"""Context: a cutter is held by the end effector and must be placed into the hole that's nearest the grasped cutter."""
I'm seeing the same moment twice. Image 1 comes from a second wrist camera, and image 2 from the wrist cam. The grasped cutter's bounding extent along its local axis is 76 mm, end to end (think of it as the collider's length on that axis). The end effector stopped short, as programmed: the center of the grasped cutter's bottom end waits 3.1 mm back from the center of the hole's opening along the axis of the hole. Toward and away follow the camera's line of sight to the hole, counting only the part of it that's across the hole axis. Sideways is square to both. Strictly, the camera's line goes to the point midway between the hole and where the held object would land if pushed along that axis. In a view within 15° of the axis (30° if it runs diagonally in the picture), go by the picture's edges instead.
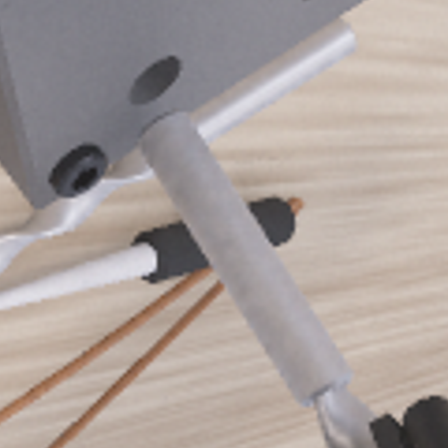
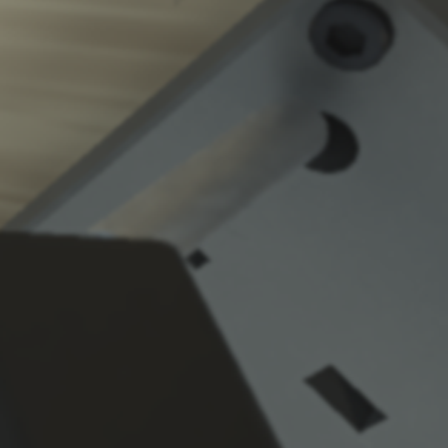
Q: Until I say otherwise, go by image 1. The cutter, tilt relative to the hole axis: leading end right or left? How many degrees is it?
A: Right, 7 degrees
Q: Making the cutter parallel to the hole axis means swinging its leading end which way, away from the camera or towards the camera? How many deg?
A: Away, 6 degrees
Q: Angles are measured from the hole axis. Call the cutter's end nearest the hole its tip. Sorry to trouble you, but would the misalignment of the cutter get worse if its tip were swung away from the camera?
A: No
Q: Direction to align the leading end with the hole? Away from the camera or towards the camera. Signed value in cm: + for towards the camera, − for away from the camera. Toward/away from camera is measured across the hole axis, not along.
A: 0.23
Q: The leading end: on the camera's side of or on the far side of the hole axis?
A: Far side
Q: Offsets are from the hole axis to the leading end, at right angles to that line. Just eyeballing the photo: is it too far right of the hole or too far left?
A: It's too far left.
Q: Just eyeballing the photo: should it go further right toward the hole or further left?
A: It should go further right.
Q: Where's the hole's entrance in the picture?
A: (155, 81)
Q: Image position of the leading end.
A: (159, 125)
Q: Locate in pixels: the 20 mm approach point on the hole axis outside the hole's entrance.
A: (269, 214)
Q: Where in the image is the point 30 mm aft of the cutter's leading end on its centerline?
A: (307, 359)
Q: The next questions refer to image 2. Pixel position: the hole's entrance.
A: (320, 142)
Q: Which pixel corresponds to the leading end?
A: (295, 125)
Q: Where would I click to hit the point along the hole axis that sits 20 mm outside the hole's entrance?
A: (229, 256)
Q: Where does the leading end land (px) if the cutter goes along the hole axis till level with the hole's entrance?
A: (308, 109)
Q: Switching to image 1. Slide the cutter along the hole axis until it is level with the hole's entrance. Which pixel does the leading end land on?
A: (142, 105)
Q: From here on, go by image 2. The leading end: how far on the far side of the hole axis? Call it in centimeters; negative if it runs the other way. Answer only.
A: -0.24
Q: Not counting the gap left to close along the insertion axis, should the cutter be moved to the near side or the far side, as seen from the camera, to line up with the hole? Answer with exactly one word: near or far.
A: far
